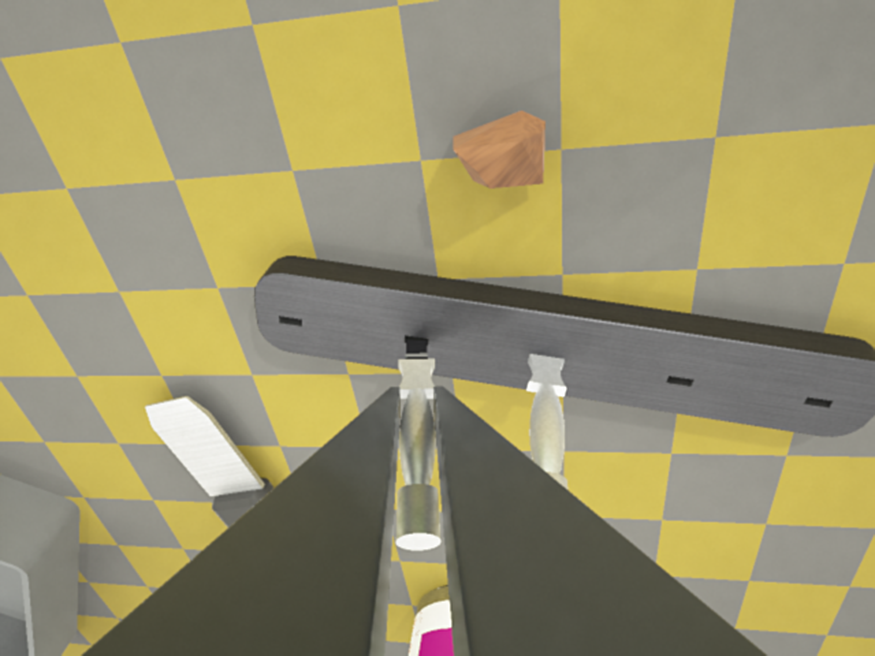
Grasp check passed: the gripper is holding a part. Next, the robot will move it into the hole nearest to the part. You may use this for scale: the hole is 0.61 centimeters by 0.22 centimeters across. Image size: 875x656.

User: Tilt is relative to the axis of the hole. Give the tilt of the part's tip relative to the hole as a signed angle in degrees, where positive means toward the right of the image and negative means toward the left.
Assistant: -10.1°
